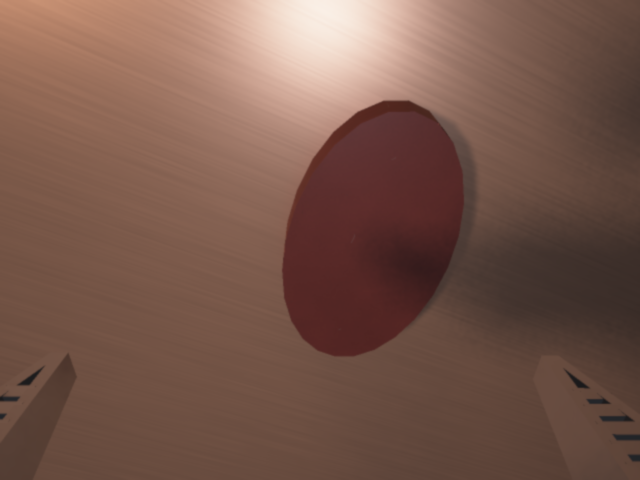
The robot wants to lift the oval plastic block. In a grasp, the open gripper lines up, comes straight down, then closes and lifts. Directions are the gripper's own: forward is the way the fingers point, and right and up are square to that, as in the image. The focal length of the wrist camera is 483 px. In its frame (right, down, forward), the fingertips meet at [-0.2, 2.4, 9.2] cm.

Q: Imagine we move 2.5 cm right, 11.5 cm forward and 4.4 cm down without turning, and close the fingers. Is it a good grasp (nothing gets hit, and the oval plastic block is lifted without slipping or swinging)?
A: Yes

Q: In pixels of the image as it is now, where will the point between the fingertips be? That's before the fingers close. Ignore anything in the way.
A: [365, 240]

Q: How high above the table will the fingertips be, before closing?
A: 0.5 cm

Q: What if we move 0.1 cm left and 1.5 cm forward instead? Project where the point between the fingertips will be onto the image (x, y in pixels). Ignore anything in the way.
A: [302, 313]

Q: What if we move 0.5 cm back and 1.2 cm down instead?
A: [306, 428]

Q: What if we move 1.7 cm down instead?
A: [307, 423]

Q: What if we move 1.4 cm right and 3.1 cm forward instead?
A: [365, 270]

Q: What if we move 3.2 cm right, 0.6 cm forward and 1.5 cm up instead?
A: [481, 285]

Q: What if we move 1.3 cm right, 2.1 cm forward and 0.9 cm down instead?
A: [363, 324]
